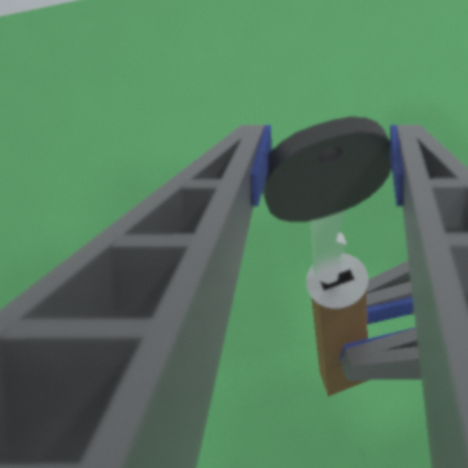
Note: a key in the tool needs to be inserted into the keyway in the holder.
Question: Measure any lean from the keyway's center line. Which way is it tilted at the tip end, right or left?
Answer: left
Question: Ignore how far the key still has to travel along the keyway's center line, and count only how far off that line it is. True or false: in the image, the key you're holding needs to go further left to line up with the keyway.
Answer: False
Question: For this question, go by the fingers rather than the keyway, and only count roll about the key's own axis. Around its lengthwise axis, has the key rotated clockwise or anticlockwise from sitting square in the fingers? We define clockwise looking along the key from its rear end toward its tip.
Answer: anticlockwise
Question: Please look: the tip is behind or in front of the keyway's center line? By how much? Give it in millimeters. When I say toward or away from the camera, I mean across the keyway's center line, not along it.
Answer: in front, 0.4 mm
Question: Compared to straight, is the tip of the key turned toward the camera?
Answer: No
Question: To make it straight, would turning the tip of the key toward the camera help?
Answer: Yes
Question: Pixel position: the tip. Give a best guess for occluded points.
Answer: (330, 276)
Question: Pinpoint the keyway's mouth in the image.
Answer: (337, 279)
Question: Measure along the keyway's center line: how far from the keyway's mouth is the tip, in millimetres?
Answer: 1.8 mm
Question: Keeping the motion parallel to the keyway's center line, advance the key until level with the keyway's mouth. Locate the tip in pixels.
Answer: (330, 282)
